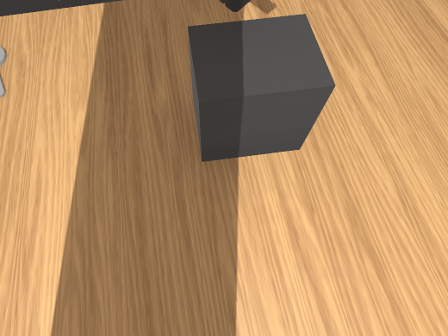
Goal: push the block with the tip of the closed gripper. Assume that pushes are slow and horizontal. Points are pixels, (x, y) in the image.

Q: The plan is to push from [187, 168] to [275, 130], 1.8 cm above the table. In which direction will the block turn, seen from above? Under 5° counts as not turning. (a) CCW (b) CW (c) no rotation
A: a
